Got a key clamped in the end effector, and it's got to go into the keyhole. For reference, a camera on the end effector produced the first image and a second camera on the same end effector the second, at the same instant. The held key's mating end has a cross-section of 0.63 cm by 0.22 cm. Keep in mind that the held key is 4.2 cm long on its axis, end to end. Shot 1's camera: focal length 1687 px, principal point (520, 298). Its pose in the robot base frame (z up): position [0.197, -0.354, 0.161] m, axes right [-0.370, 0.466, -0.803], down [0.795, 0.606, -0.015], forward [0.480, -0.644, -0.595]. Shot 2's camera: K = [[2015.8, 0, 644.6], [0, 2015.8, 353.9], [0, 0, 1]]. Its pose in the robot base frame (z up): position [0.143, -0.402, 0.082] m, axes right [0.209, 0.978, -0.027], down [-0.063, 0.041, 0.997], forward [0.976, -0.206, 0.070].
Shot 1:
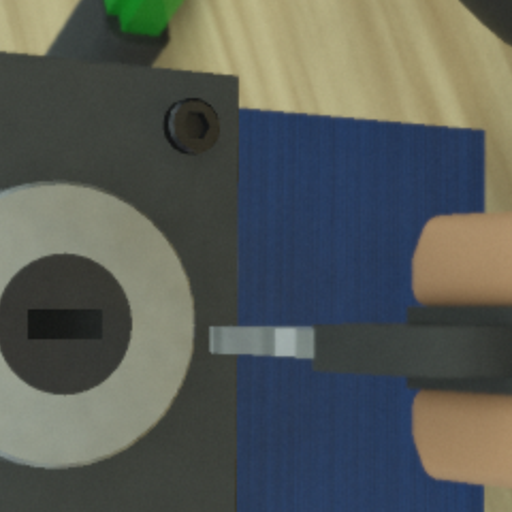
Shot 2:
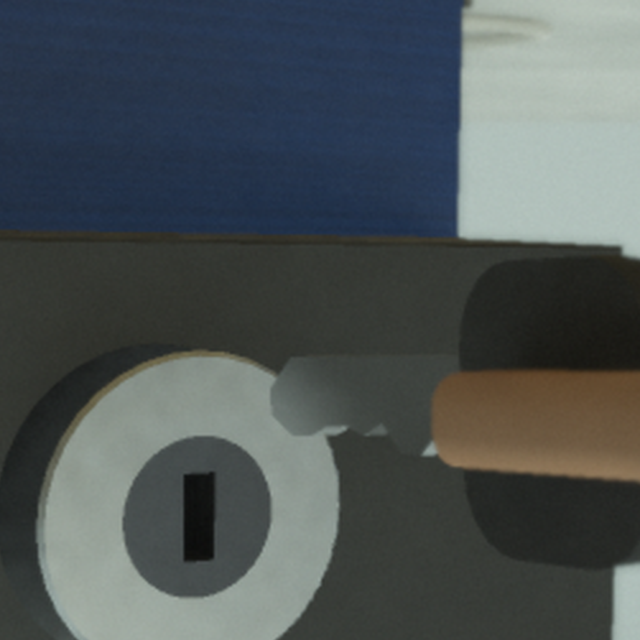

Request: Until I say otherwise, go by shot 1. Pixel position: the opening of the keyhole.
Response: (65, 324)
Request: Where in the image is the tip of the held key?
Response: (220, 338)
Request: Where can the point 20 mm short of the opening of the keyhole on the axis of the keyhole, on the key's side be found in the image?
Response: (163, 323)
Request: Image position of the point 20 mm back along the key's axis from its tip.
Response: (355, 343)
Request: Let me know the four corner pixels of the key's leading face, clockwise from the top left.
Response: (210, 326), (229, 325), (229, 351), (210, 352)
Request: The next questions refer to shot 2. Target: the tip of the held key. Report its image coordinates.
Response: (284, 400)
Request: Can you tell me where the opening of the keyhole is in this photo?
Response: (199, 517)
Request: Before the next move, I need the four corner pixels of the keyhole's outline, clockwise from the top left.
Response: (183, 473), (215, 471), (214, 559), (182, 562)
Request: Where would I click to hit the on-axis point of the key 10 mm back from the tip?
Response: (360, 403)
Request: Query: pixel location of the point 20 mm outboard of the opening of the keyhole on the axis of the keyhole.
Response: (337, 556)
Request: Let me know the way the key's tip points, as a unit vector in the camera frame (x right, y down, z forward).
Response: [-0.65, 0.00, 0.76]
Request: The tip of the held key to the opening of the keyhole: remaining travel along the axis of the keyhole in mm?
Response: 10 mm
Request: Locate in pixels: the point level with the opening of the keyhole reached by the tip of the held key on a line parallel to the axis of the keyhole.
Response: (215, 388)
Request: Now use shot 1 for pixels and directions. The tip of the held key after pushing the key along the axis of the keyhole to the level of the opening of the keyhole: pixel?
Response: (168, 338)
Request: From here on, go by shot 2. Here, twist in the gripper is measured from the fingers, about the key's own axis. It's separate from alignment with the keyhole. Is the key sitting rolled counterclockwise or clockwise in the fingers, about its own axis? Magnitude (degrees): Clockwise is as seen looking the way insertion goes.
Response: 0°
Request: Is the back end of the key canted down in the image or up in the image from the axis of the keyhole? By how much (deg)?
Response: 4° up
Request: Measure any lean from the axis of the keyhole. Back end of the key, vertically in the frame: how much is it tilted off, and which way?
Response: 4°, up
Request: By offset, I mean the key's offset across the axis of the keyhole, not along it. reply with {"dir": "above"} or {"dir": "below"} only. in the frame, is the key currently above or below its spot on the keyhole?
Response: {"dir": "above"}
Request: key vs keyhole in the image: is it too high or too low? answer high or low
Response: high
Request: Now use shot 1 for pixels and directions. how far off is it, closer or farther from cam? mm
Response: farther, 10 mm
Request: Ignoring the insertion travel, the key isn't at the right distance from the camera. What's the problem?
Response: It's too far from the camera.
